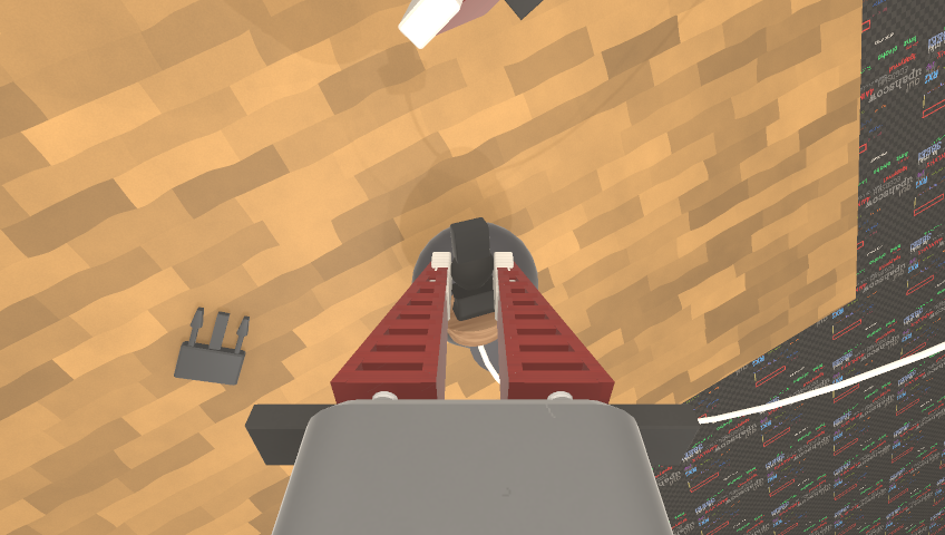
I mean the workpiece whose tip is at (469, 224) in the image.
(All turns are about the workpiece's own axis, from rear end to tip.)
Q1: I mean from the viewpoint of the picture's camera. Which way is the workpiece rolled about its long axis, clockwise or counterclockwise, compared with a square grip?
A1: Counterclockwise

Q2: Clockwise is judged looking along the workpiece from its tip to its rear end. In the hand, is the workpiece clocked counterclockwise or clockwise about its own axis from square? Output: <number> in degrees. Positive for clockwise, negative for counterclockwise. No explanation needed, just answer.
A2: -18.7

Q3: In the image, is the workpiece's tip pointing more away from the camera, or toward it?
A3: Toward
